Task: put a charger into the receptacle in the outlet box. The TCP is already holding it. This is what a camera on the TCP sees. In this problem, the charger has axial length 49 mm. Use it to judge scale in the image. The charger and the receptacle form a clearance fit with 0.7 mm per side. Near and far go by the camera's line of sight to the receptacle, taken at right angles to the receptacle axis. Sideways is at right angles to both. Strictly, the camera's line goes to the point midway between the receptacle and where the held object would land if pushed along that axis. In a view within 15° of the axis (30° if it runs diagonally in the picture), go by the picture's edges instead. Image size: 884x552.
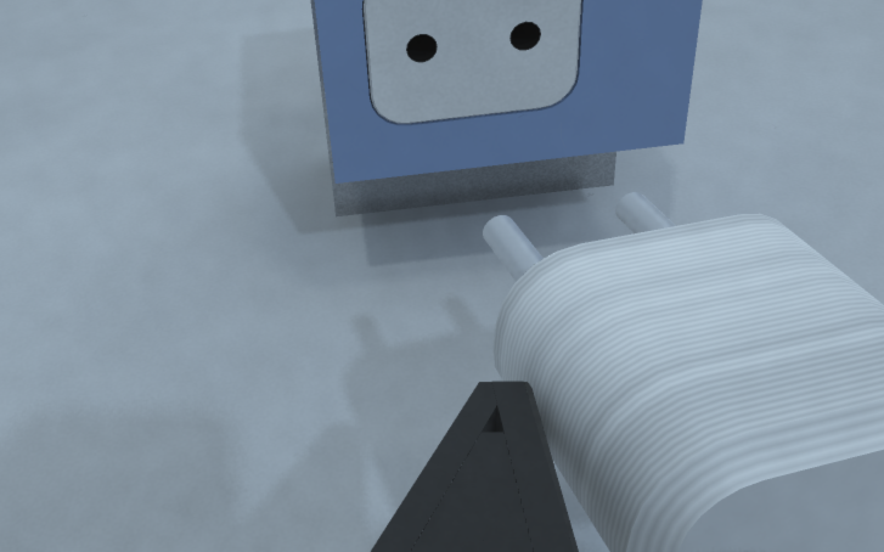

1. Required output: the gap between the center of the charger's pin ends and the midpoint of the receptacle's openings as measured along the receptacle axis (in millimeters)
56

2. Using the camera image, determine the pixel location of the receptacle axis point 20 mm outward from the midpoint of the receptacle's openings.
[496, 92]

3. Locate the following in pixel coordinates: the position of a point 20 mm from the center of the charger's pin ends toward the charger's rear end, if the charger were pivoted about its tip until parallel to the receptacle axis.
[611, 316]

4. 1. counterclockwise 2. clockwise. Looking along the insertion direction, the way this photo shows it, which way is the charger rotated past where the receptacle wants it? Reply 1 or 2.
2

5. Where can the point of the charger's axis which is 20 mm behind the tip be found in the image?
[648, 309]

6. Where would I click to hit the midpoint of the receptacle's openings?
[473, 42]

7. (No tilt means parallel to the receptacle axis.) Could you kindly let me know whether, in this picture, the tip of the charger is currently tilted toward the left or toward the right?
The tip is tilted toward the left.

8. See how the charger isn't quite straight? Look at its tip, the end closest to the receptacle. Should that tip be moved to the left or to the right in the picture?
Right

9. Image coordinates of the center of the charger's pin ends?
[563, 215]

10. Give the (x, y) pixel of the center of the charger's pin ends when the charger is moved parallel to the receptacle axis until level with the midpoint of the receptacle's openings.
[480, 41]

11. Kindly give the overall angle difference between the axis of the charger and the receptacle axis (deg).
13
